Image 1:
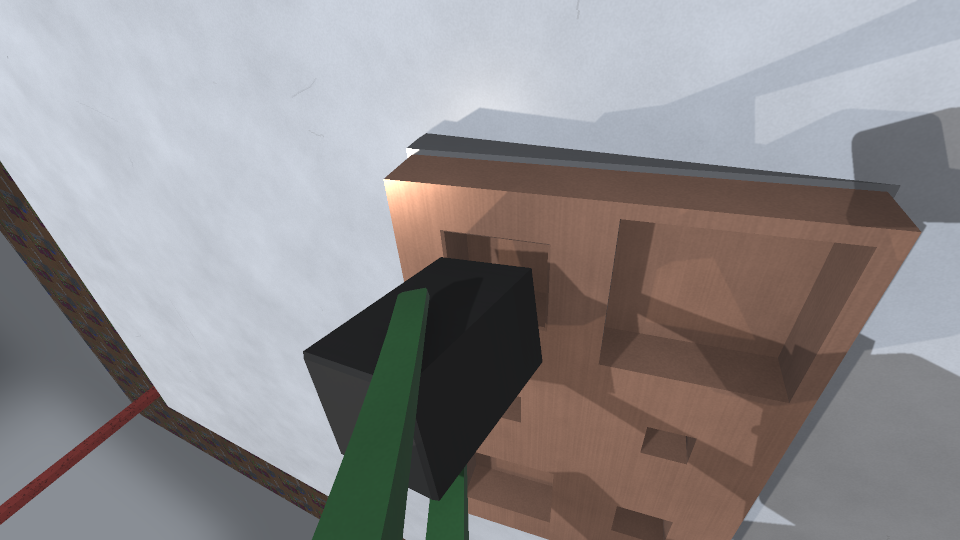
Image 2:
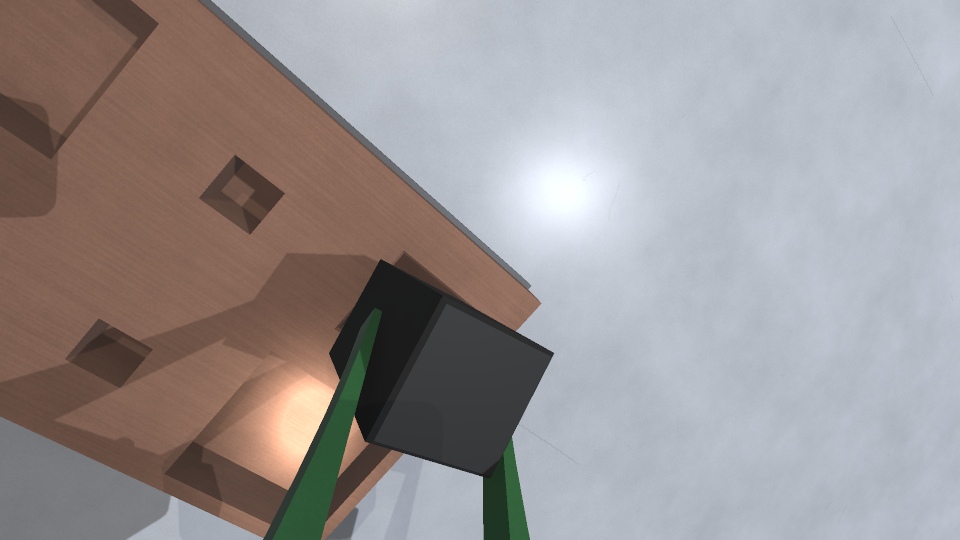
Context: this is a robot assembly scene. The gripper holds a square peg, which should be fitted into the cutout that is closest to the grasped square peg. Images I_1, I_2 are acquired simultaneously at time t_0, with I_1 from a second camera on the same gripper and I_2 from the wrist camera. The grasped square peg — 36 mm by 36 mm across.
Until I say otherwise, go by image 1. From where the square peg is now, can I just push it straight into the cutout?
No. Swing the square peg's rear end 15° to the right, pivoting on its tip. Twist it 10° clockwise, as seen from its rear end. Move the square peg 2.9 mm to the left and 3.5 mm nearer to the camera. Then guide it straight in.
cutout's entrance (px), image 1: (495, 282)
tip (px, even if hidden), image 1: (492, 307)
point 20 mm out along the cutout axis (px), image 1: (477, 319)
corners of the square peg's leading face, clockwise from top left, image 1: (446, 258), (530, 269), (540, 356), (462, 337)
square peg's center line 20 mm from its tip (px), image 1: (460, 337)
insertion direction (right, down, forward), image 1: [0.32, -0.58, 0.75]
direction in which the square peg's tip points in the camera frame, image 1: [0.53, -0.43, 0.73]
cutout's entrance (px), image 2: (409, 320)
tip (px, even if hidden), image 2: (399, 325)
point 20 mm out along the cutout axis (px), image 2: (413, 342)
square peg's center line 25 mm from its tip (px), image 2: (421, 347)
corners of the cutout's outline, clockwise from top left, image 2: (403, 254), (476, 312), (414, 381), (338, 328)
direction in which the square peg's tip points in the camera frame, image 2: [-0.44, -0.16, 0.88]
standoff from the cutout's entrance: 8.3 mm
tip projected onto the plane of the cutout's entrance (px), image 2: (398, 316)
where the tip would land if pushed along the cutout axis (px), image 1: (499, 292)
